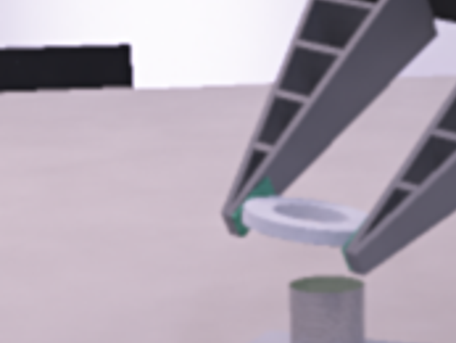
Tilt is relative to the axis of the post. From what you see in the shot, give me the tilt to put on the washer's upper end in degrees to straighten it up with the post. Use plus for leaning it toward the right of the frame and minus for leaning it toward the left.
-8°

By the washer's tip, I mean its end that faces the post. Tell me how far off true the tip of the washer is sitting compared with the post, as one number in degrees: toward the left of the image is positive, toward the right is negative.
8°

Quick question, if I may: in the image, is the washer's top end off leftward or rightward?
It is off 8° rightward.

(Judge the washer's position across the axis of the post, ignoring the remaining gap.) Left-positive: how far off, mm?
4.8 mm

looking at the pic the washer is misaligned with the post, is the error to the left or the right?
to the left
